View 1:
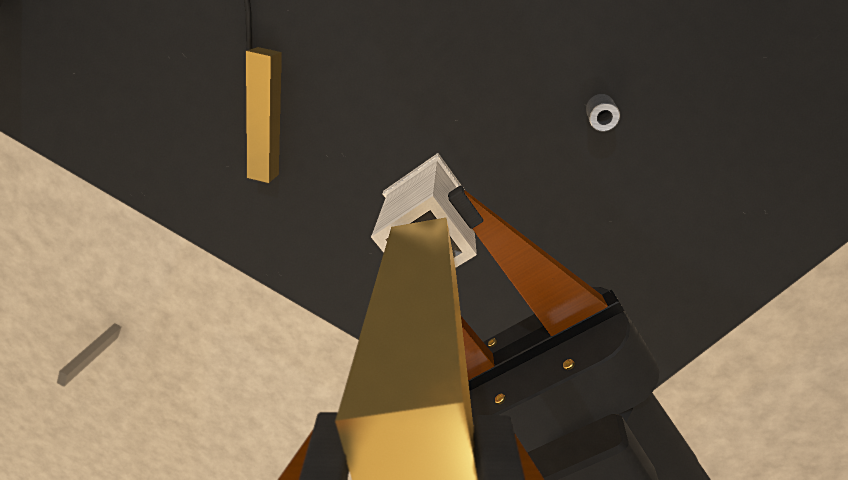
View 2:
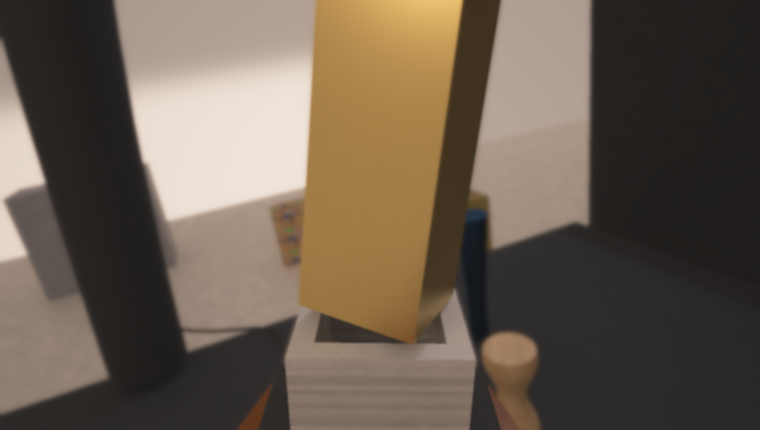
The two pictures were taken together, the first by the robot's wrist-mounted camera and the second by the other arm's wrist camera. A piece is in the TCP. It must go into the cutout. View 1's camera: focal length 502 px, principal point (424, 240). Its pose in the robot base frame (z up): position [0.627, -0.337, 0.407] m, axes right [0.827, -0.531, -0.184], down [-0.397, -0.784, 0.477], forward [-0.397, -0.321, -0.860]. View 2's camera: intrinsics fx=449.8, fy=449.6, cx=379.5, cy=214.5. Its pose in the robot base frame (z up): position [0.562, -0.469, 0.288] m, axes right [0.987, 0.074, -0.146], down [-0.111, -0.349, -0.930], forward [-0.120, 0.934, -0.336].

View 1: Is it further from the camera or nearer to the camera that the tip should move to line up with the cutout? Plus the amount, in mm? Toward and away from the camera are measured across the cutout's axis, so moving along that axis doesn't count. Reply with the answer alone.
0.1 mm nearer

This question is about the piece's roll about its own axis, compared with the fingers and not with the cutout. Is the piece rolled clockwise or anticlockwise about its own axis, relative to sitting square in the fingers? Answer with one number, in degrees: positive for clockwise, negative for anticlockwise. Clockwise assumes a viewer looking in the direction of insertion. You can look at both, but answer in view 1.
-12

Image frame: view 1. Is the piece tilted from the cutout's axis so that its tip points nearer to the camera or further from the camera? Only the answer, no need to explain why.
Further

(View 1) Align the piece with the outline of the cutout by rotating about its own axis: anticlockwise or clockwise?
Anticlockwise

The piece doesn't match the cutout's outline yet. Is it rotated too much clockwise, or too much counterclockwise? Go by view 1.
It's rotated too much clockwise.

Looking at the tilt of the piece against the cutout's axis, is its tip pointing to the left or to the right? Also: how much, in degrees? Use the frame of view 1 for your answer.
1° left
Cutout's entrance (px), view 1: (423, 246)
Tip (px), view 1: (423, 248)
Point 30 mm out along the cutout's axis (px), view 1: (418, 285)
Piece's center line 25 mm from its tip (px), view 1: (422, 272)
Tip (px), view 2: (380, 299)
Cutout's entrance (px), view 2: (380, 307)
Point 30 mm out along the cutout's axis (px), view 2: (382, 140)
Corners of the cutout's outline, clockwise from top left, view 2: (329, 278), (433, 279), (446, 343), (314, 342)
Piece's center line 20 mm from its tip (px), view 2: (393, 189)
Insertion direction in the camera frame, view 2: [-0.01, 0.94, 0.35]
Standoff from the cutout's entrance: 1.7 mm
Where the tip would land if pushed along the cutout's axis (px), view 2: (380, 307)
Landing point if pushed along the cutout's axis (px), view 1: (424, 246)

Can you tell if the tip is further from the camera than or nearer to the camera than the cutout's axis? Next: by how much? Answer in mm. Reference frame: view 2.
0.1 mm nearer
